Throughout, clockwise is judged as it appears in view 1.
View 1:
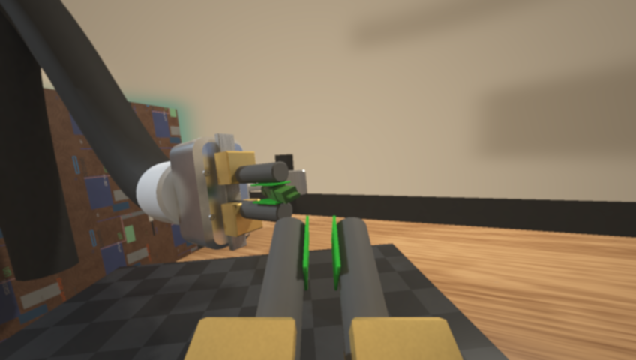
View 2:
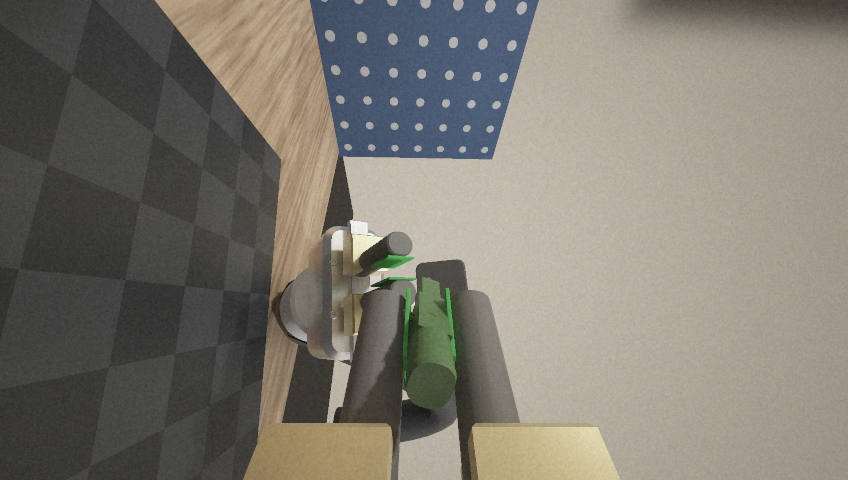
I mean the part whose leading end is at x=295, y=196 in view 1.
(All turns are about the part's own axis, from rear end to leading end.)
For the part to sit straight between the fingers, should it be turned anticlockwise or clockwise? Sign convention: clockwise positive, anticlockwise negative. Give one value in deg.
19
